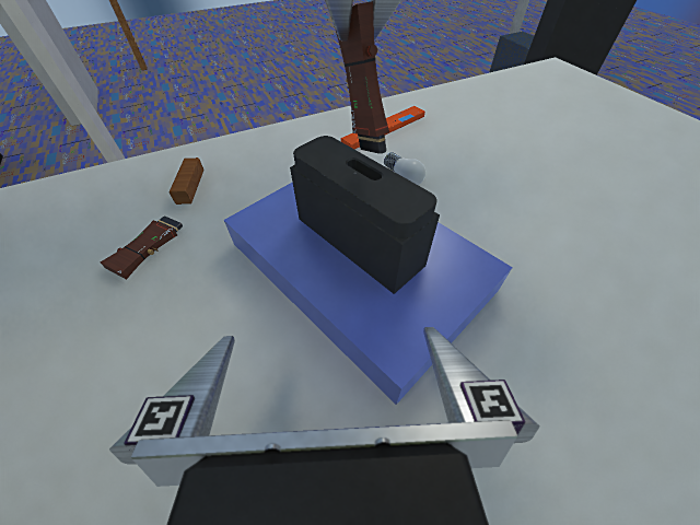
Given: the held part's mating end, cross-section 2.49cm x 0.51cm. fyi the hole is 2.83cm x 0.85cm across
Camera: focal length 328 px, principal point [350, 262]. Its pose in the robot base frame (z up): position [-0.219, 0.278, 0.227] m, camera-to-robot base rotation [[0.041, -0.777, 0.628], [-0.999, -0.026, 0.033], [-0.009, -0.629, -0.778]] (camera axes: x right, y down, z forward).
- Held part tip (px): [373, 150]
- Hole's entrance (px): [363, 168]
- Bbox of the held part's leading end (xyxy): [361, 147, 385, 153]
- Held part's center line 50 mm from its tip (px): [358, 54]
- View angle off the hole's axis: 55.0°
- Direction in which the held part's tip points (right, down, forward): [0.19, 0.83, 0.52]
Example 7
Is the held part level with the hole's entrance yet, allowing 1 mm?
No
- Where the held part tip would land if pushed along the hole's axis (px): [371, 175]
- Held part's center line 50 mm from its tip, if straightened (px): [377, 58]
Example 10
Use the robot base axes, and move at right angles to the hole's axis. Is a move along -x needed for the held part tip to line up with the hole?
No
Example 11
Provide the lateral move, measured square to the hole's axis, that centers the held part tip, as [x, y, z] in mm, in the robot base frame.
[7.6, 5.1, 0.0]
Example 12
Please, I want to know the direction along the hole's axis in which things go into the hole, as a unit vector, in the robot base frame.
[0.00, 0.00, -1.00]
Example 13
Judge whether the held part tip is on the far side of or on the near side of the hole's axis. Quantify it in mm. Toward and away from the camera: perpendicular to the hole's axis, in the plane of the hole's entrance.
Near side, 7.5 mm
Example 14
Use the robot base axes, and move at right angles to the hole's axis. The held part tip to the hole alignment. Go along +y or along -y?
+y
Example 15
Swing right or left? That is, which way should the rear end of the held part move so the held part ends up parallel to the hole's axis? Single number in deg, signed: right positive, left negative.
11.7
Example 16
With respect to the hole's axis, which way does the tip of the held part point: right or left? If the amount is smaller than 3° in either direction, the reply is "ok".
Right
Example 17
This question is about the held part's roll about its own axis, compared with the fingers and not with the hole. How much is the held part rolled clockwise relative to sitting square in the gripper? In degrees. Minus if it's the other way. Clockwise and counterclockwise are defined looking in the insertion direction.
-14.8
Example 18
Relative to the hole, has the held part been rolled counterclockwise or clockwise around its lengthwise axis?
Clockwise
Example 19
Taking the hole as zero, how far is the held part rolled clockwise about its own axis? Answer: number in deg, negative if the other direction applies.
12.7
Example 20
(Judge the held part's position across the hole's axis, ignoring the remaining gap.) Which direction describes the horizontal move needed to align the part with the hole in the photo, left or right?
Left
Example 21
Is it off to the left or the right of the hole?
right
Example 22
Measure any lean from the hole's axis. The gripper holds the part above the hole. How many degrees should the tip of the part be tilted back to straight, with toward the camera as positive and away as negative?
-18.2°
